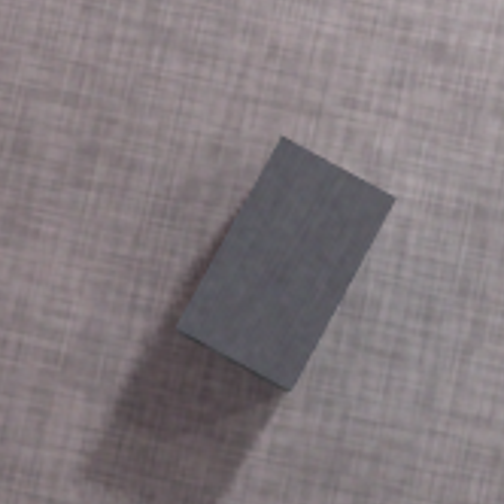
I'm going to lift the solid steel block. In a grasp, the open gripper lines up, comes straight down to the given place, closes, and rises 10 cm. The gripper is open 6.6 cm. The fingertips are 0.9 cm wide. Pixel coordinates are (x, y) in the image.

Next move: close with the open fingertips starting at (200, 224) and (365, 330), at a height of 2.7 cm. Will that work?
Yes.
